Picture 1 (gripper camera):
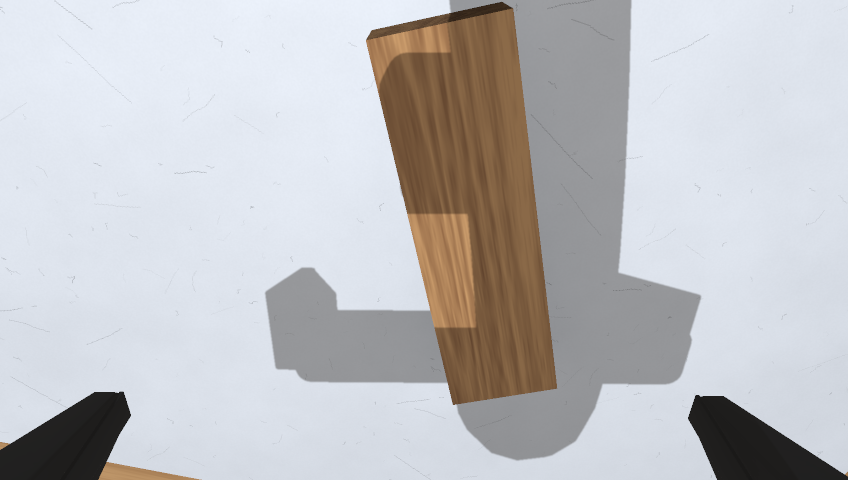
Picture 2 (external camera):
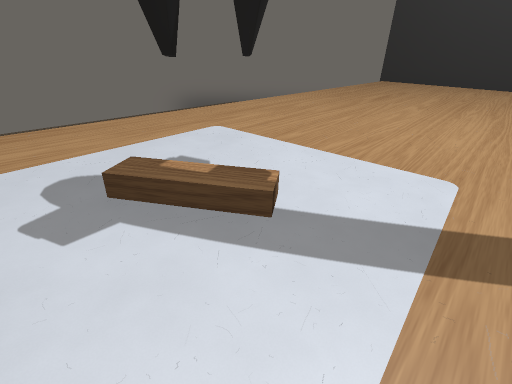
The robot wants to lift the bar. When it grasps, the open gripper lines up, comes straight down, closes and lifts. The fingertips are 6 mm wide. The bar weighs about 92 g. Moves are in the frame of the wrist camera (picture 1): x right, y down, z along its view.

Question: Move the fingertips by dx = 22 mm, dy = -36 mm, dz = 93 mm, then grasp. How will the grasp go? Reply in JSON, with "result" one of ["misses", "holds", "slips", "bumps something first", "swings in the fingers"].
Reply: {"result": "holds"}
